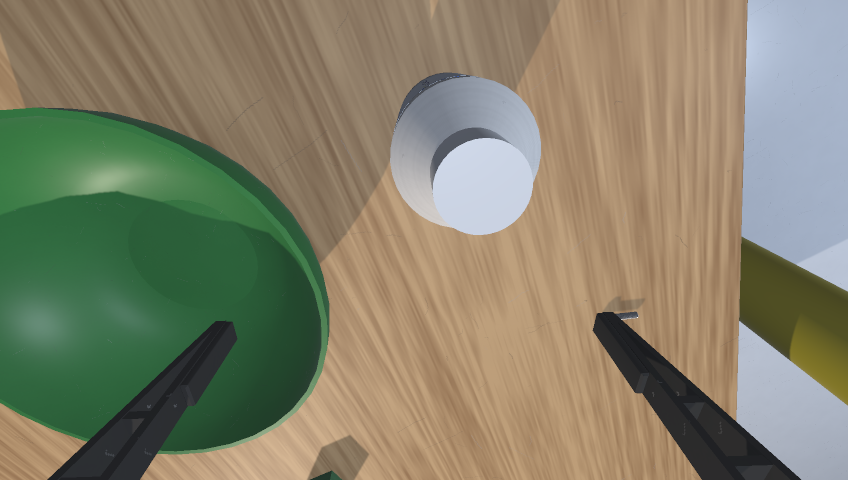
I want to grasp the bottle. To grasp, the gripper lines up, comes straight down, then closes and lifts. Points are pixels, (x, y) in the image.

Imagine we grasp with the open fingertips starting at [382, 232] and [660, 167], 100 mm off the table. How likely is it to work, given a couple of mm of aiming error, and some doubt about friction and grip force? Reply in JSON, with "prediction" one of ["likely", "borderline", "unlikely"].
{"prediction": "unlikely"}
